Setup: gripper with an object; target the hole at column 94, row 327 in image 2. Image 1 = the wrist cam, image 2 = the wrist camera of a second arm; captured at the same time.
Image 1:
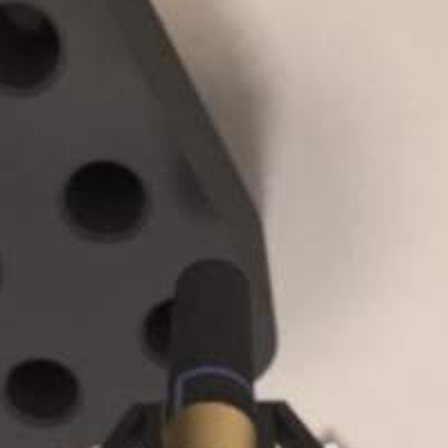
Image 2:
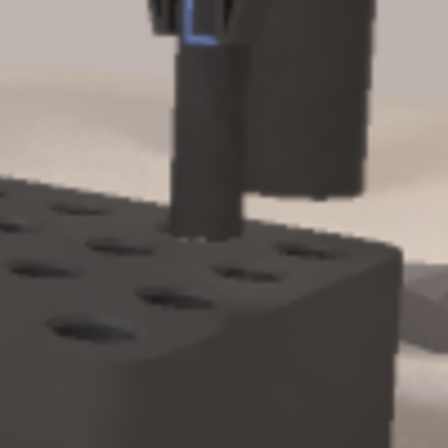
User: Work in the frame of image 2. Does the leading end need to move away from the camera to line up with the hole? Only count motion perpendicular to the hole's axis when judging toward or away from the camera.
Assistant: No
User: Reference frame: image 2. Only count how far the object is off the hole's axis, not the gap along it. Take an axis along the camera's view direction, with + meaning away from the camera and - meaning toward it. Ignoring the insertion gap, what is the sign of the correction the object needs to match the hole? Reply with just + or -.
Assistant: -
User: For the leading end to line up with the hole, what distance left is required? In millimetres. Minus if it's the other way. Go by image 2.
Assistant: 14.7
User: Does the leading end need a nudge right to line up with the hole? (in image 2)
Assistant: No
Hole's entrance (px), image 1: [181, 333]
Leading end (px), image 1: [212, 290]
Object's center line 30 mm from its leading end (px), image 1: [210, 417]
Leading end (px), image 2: [205, 235]
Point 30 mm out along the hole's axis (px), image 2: [106, 114]
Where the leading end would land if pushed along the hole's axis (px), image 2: [199, 327]
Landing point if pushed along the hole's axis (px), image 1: [210, 247]
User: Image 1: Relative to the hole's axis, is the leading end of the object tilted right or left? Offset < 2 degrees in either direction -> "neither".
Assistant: neither
